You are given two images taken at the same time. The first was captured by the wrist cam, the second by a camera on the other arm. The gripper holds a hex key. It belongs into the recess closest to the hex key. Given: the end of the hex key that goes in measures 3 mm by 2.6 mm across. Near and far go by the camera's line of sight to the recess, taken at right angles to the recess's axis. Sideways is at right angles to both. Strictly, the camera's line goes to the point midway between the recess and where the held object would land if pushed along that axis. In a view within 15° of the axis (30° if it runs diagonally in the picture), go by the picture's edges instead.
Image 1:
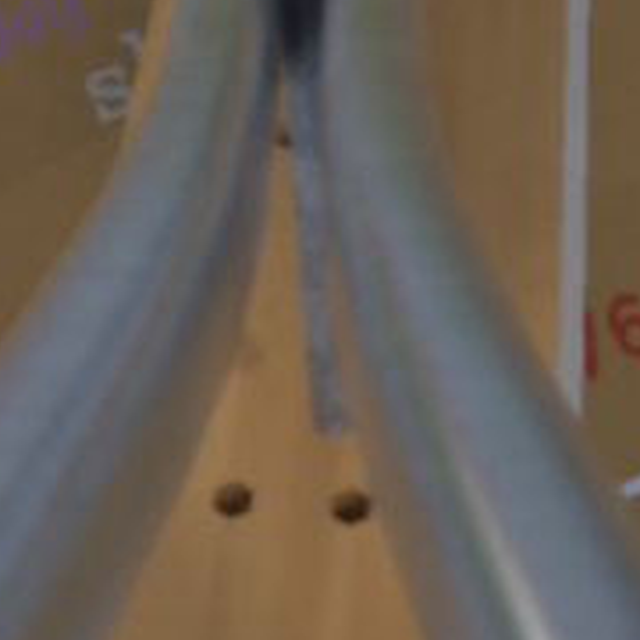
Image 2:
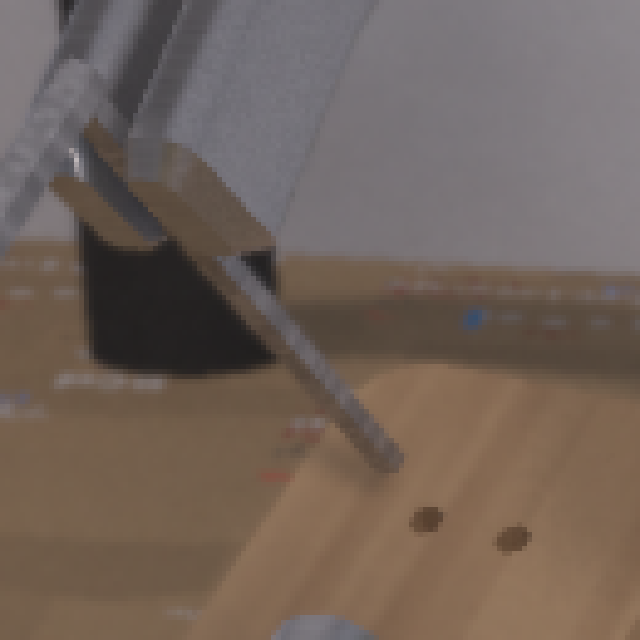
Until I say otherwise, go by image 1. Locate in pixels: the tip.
[333, 424]
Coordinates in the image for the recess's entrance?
[350, 507]
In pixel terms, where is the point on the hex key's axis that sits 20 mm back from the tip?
[317, 203]
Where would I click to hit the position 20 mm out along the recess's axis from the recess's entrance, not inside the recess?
[335, 346]
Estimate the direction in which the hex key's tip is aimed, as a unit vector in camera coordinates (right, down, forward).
[0.03, 0.82, 0.57]
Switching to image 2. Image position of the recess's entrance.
[426, 520]
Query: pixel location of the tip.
[389, 461]
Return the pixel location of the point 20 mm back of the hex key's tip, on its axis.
[267, 319]
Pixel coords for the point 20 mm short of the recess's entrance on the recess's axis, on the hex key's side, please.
[334, 358]
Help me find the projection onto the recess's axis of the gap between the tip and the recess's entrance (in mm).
9.2 mm
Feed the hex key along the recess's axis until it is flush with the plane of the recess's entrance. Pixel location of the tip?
[428, 531]
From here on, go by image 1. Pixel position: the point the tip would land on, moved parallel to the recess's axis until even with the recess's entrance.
[340, 493]
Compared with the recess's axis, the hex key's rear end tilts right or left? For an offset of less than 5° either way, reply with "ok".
ok
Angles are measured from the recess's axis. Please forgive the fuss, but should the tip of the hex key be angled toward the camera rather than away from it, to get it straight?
No
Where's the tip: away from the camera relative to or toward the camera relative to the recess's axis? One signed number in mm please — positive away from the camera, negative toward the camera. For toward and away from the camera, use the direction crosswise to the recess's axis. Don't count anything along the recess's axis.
1.2
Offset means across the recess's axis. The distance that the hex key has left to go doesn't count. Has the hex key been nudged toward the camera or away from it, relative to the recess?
Away from it
